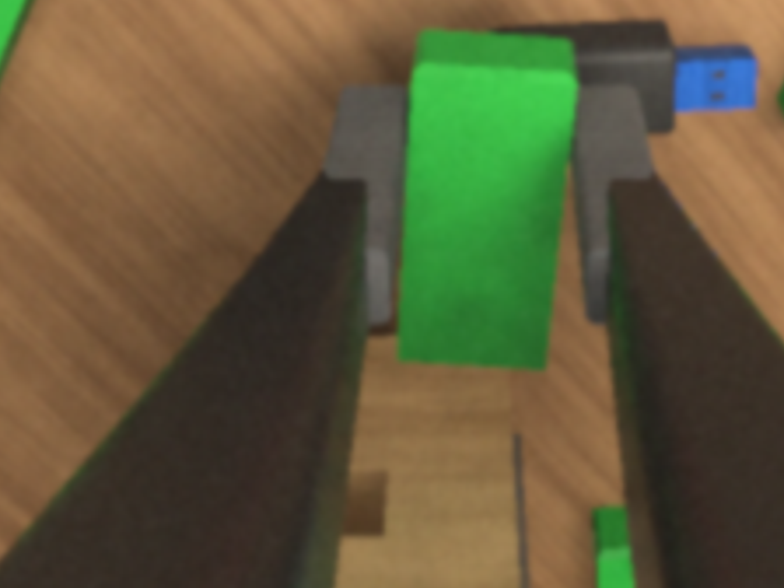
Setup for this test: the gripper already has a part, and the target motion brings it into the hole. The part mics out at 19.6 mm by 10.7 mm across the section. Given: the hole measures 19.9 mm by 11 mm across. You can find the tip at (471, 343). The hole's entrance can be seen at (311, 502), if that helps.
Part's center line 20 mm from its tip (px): (481, 218)
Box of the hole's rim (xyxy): [227, 468, 388, 539]
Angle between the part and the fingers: 89°
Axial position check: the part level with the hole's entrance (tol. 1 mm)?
No
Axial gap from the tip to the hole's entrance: 17.4 mm
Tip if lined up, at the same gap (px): (304, 396)
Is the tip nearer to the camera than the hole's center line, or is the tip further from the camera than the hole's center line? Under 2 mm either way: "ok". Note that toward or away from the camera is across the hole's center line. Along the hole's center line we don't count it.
Further
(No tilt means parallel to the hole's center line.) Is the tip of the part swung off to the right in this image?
No.
